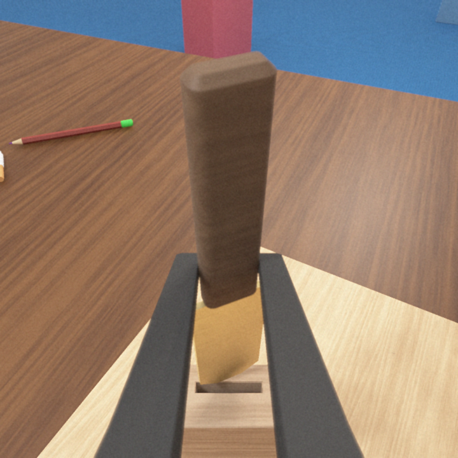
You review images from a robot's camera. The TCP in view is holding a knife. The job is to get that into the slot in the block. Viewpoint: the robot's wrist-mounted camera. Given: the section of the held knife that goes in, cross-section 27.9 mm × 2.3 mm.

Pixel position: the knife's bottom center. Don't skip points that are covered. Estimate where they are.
x=229, y=376
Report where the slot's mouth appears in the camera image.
x=228, y=387
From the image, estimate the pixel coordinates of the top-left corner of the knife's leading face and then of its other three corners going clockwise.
x=216, y=380, x=240, y=370, x=241, y=373, x=217, y=383
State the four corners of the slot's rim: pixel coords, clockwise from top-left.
x=195, y=381, x=261, y=382, x=262, y=392, x=195, y=392
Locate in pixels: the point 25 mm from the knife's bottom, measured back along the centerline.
x=229, y=353
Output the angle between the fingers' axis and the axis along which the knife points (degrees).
69°
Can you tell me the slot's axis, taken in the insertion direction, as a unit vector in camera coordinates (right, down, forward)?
[0.00, 0.73, 0.69]
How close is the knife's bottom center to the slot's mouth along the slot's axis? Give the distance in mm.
3.2 mm
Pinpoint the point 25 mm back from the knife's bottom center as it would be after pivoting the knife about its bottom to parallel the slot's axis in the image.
x=229, y=348
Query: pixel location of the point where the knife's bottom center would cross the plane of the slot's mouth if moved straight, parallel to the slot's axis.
x=228, y=380
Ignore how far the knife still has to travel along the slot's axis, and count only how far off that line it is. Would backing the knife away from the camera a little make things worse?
Yes
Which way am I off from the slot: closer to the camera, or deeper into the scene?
Deeper into the scene.
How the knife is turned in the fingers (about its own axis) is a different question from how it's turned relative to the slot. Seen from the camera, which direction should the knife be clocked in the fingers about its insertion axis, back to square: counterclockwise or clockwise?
clockwise
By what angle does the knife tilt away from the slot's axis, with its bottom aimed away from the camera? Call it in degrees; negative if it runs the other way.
5
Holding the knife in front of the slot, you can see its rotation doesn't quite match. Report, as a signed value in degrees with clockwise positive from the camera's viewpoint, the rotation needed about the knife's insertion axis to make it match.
+23 degrees
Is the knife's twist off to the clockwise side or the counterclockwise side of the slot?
counterclockwise
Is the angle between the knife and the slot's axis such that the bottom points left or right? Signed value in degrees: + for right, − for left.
0
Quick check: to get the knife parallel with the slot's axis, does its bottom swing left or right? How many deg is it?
0°
